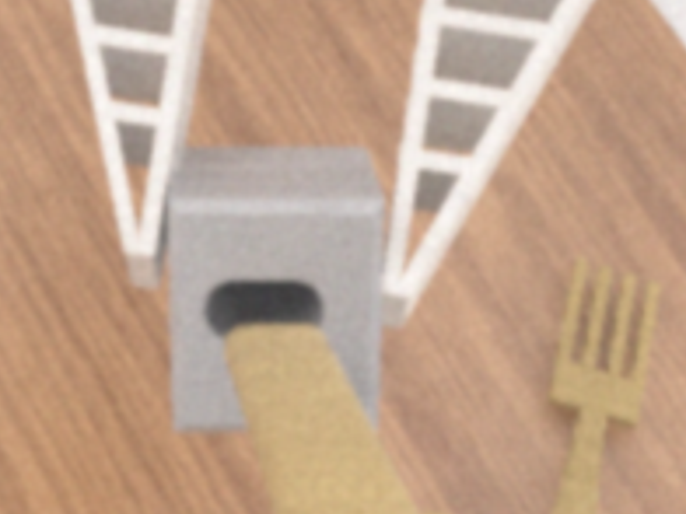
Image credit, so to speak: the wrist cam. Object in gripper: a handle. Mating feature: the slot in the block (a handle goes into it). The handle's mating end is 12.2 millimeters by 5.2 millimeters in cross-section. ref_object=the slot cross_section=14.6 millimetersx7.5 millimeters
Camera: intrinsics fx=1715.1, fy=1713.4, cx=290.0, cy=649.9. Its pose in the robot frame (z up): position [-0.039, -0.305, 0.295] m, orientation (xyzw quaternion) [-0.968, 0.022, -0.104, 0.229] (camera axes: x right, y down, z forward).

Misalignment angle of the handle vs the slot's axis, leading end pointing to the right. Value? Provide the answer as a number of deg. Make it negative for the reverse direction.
-6
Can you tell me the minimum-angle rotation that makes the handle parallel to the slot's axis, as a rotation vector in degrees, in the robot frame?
[1, -4, -5]
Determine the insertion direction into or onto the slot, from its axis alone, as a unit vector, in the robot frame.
[0.17, 0.79, -0.59]
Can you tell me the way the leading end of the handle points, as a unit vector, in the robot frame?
[0.07, 0.79, -0.61]
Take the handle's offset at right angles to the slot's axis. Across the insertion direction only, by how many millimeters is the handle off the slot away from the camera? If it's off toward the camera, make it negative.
+2.2 mm
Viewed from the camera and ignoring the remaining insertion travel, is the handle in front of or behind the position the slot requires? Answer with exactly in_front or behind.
behind
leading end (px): [271, 338]
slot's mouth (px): [264, 310]
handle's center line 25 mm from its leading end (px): [298, 401]
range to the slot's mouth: 21.0 cm
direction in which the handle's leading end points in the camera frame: [-0.12, -0.43, 0.89]
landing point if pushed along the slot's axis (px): [271, 328]
